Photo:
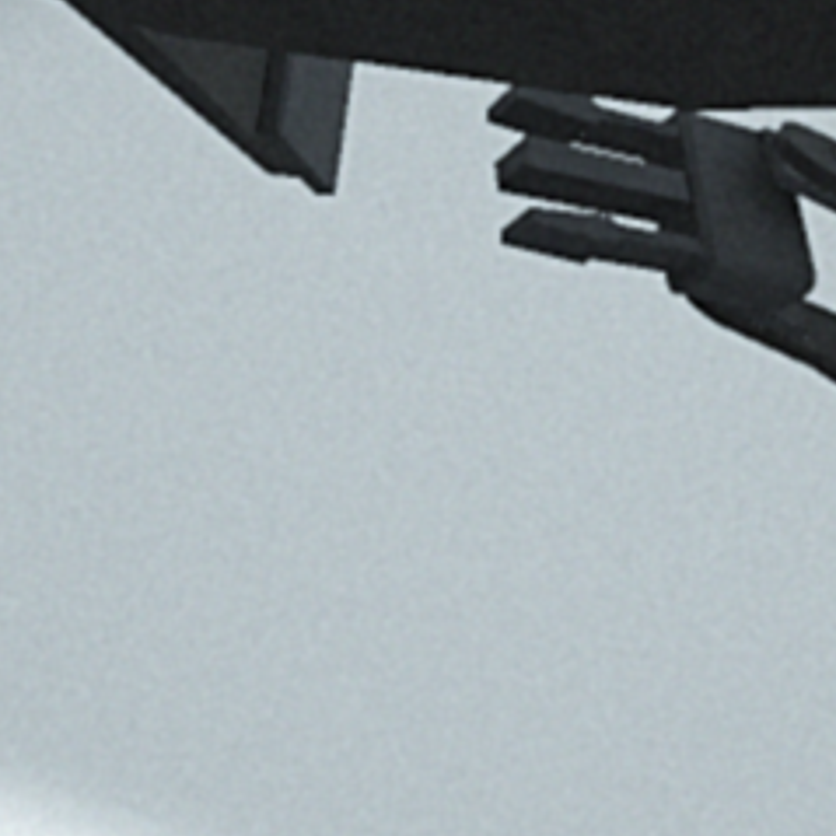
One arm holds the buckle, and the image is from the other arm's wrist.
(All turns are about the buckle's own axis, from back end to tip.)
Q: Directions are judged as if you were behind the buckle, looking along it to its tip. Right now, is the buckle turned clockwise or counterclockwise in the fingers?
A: Counterclockwise
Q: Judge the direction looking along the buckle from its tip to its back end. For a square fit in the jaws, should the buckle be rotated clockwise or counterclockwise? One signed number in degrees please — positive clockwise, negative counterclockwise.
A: -27
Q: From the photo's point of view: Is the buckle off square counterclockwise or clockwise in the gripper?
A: Clockwise
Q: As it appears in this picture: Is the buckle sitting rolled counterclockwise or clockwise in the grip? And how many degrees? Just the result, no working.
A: Clockwise, 27°
